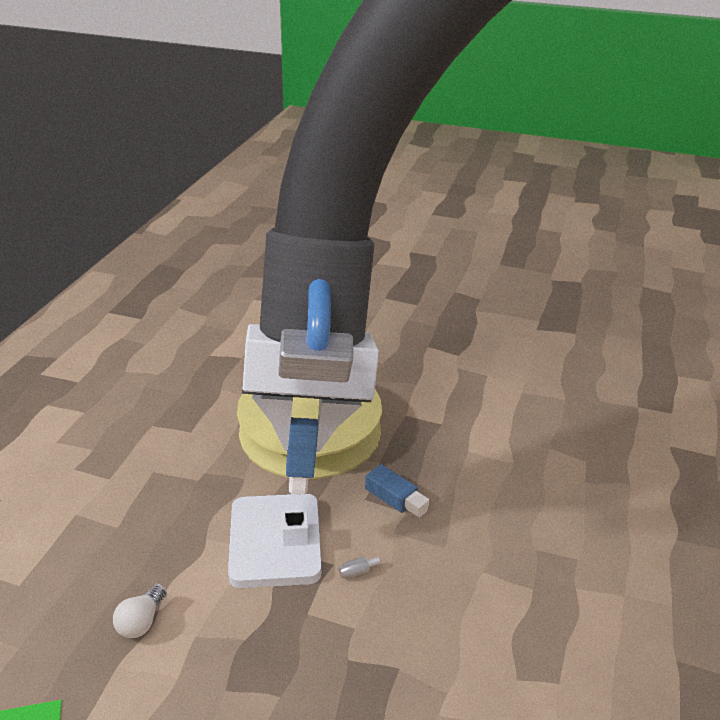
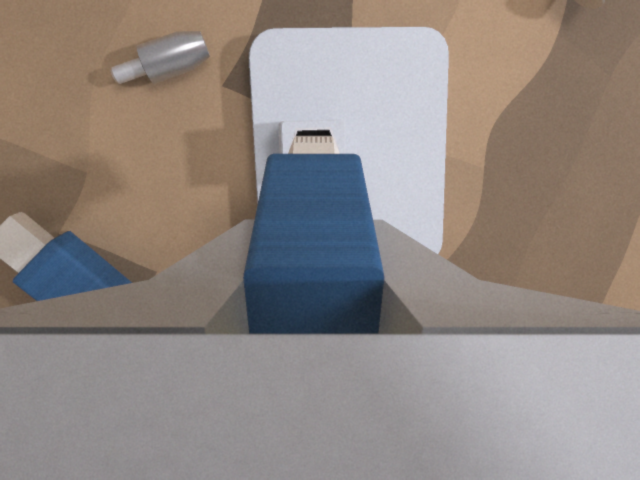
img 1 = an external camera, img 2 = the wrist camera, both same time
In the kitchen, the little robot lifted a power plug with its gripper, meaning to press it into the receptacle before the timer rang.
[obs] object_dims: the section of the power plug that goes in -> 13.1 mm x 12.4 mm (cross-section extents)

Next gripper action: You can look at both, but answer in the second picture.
Tilt the power plug's tail end 6 degrees right and 20 degrees toward the top of the picture, pivoting on its tip. Move the power plug 3 mm right. Then guide it straight in.
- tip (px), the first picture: [298, 491]
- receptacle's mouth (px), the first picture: [294, 519]
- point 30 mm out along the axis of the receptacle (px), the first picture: [293, 490]
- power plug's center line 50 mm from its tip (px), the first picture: [303, 426]
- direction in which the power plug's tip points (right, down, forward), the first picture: [-0.10, 0.96, 0.25]
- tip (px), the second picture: [313, 160]
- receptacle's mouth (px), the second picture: [314, 151]
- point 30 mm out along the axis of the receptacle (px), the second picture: [328, 159]
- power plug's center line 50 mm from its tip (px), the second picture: [313, 295]
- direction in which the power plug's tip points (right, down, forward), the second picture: [0.00, -0.55, 0.84]
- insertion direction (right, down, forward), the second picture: [-0.11, -0.22, 0.97]
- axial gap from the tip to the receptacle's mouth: 28 mm
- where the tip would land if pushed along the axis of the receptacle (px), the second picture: [303, 153]
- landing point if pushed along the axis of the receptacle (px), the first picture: [299, 518]

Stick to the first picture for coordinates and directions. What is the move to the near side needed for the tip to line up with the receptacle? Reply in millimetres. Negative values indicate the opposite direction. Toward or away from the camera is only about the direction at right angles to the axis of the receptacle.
0
